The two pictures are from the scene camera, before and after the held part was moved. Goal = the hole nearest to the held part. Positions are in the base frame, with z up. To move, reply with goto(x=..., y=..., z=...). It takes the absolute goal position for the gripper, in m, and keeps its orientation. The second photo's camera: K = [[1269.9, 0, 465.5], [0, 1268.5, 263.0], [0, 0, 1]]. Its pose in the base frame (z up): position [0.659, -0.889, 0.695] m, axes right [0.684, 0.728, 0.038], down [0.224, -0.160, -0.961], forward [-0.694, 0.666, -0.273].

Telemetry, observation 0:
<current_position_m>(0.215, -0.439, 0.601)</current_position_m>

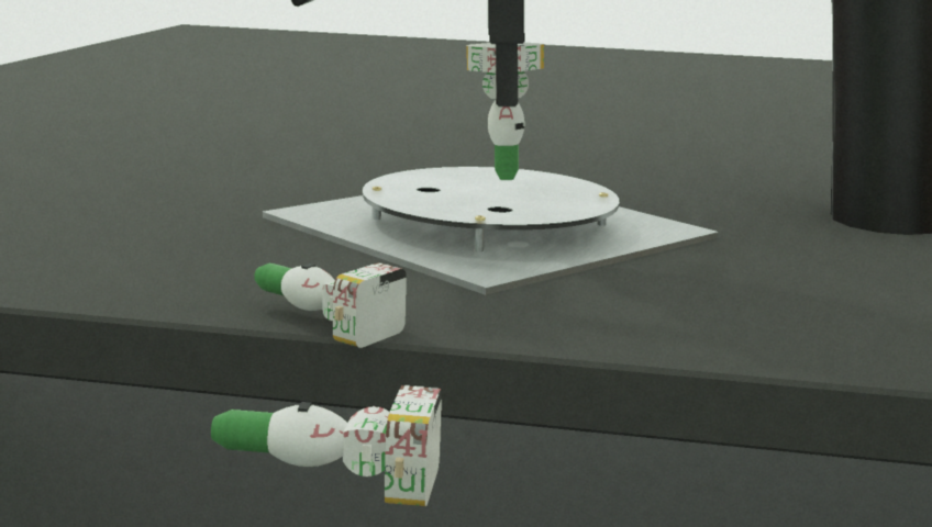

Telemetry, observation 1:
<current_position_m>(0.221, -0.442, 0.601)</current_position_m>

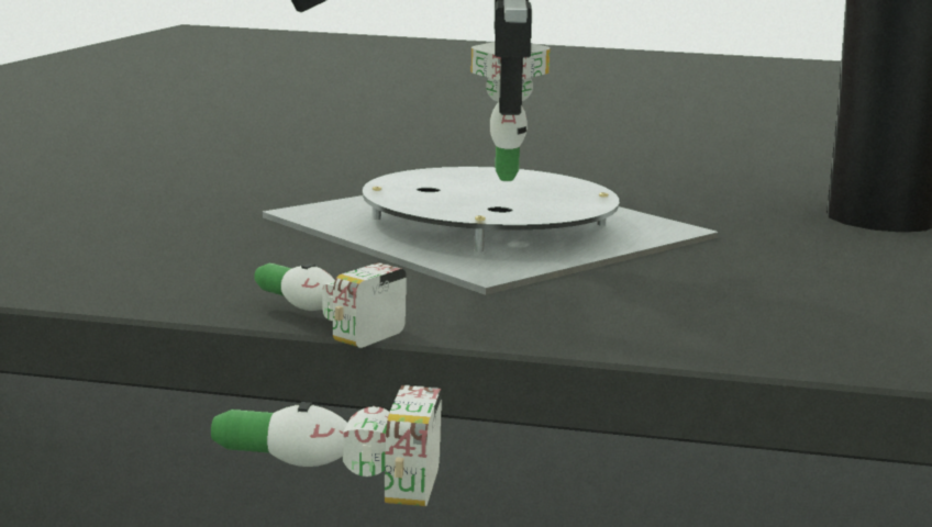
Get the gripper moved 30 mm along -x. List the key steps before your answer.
Now at (0.221, -0.442, 0.601)
Move by (-0.030, 0.000, 0.000)
x: 0.221 - 0.030 = 0.191
y: -0.442 + 0.000 = -0.442
z: 0.601 + 0.000 = 0.601
Final answer: goto(x=0.191, y=-0.442, z=0.601)
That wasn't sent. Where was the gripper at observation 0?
(0.215, -0.439, 0.601)
